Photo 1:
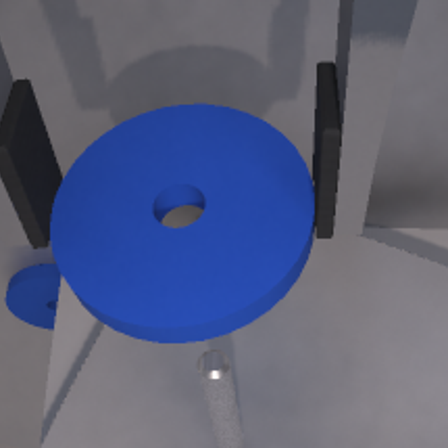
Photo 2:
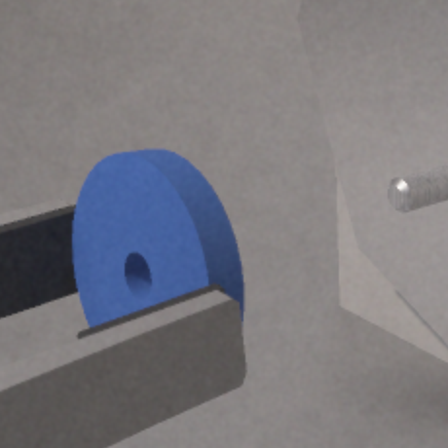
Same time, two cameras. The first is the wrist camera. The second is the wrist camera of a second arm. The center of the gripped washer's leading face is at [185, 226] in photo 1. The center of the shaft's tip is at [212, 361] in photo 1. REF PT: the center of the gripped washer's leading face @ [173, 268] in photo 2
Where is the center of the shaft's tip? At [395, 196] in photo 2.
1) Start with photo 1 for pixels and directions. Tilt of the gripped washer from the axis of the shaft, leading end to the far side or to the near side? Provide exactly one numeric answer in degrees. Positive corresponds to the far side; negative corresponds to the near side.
5
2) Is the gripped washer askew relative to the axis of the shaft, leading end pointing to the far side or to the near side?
Far side
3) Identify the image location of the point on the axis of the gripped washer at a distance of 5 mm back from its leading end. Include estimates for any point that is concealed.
[179, 207]
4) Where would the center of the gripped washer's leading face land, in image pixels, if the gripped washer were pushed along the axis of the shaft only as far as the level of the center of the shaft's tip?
[212, 355]
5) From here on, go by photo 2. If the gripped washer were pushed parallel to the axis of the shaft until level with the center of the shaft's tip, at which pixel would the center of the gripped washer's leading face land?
[395, 203]
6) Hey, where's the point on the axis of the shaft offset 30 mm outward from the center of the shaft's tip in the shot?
[233, 243]
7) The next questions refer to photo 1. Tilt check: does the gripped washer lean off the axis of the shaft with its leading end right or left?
Right
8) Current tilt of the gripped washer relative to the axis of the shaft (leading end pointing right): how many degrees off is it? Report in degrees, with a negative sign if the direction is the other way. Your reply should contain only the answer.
3
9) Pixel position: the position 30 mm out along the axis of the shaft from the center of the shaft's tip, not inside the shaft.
[193, 272]
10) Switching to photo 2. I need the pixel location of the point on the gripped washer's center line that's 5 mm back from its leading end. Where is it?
[141, 275]
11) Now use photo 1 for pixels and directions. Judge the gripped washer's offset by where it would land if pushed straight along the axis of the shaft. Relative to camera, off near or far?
Far
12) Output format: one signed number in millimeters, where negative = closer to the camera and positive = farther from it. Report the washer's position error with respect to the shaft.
1
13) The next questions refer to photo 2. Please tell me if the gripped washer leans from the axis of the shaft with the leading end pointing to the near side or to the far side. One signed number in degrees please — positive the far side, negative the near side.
4
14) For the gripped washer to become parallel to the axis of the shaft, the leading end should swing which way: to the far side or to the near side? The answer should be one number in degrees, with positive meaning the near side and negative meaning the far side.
4
